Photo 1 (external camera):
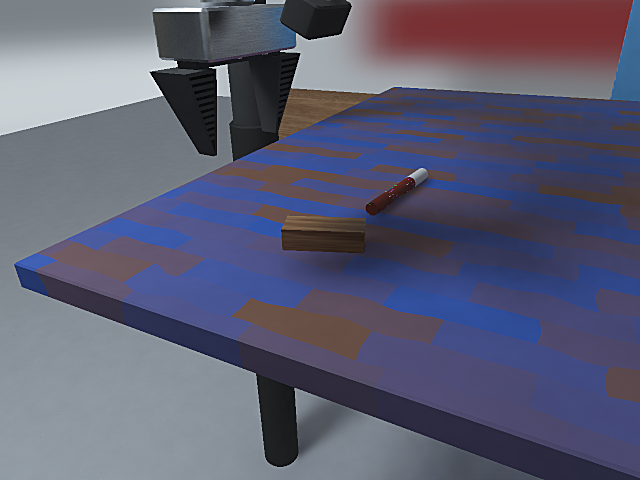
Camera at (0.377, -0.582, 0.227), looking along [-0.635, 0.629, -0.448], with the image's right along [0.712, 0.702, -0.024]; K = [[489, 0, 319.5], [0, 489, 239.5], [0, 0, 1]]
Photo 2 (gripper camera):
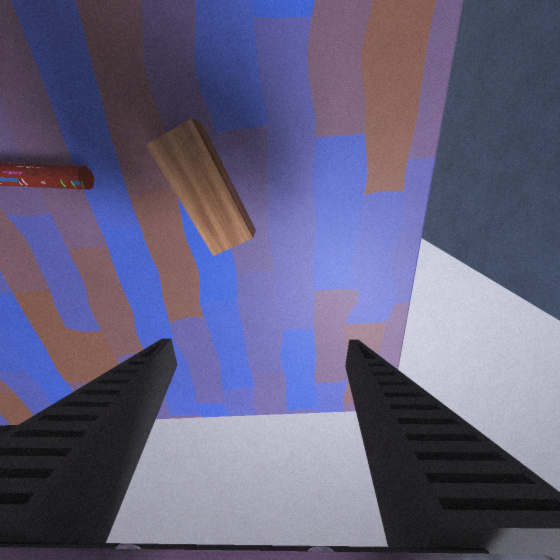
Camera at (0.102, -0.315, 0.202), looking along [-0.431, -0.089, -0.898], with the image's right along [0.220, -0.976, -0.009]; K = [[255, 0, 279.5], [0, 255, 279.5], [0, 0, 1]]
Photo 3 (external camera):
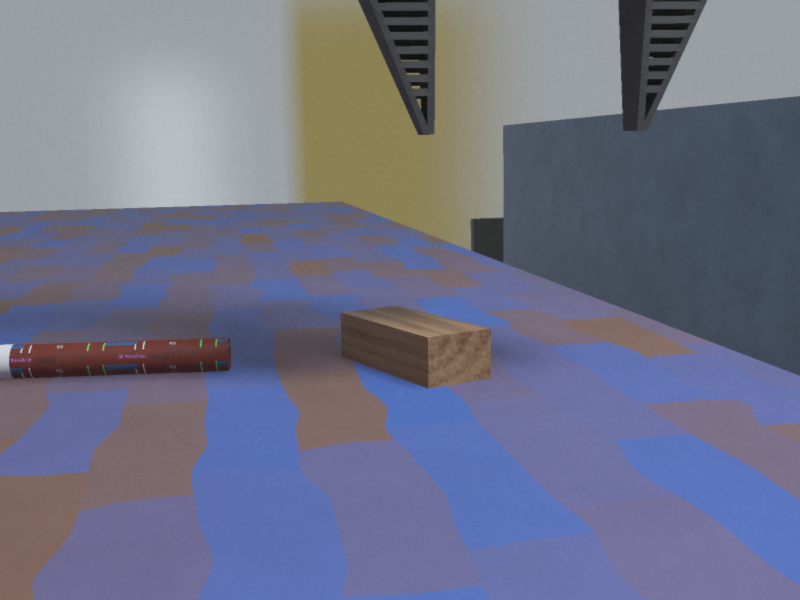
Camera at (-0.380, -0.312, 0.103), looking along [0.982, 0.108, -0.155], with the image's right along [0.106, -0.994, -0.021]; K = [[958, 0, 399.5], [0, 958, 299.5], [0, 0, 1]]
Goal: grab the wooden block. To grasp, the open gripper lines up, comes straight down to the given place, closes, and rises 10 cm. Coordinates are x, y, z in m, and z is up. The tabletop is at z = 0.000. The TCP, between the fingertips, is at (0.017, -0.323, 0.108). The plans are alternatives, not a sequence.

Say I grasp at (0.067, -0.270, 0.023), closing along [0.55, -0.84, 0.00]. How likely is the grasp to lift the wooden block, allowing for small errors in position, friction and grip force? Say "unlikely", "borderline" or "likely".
borderline

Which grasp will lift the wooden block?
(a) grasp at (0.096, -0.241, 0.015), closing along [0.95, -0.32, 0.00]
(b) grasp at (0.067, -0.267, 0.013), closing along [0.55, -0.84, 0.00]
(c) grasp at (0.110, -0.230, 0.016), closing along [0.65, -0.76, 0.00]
(b)

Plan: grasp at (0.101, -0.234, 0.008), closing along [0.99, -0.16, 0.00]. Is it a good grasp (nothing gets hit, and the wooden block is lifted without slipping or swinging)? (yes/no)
no
